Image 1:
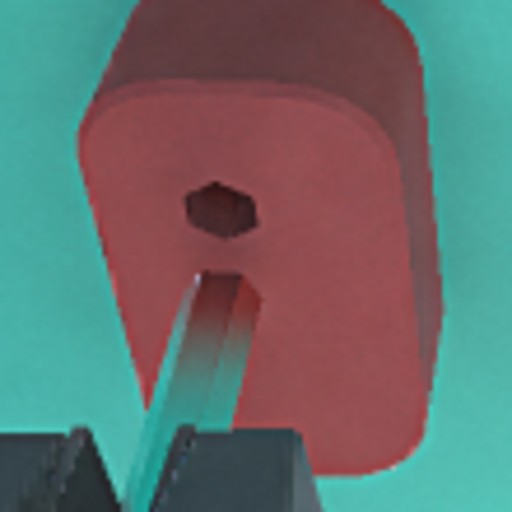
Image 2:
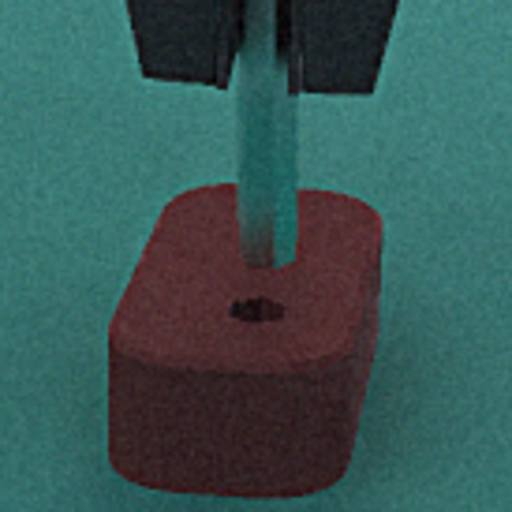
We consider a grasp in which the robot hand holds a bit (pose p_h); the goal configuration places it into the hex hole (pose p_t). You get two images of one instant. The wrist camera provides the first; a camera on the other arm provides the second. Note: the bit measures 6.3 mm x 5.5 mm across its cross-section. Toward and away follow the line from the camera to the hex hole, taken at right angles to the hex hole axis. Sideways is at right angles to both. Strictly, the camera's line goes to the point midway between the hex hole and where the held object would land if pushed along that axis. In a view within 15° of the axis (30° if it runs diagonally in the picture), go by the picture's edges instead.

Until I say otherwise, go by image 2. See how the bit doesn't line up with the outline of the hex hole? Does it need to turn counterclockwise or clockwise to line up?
clockwise

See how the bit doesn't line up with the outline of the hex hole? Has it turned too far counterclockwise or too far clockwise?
counterclockwise

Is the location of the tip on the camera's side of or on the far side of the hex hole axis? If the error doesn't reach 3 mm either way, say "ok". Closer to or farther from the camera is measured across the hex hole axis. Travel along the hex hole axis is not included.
Far side

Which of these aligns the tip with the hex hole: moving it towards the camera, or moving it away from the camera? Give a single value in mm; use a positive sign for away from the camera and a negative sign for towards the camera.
-6.4

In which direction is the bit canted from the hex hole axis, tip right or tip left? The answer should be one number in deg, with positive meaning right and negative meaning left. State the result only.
1
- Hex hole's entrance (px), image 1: (221, 211)
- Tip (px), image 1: (224, 292)
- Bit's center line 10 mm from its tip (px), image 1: (200, 381)
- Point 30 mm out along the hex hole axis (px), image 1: (125, 501)
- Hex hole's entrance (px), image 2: (257, 310)
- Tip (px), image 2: (267, 260)
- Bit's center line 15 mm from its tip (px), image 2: (267, 131)
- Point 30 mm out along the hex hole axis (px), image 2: (263, 43)
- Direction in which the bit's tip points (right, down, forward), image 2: [-0.07, 0.91, 0.41]
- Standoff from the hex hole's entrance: 2.9 mm
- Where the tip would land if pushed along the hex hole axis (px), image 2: (266, 285)
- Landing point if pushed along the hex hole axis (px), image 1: (231, 268)

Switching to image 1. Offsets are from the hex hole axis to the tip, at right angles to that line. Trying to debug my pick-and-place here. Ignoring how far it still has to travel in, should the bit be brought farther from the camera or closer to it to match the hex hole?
Closer
